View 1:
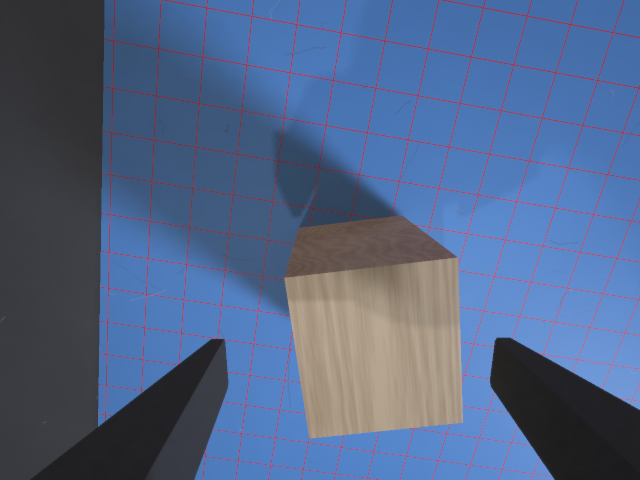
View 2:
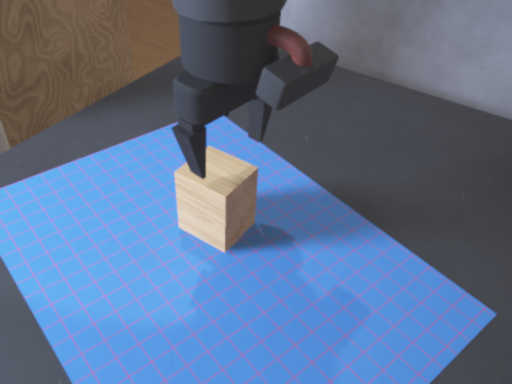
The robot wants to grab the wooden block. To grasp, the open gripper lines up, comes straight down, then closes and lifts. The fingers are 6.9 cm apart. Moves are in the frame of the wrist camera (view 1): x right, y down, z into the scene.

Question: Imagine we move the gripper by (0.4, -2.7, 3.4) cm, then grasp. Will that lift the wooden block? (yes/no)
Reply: yes
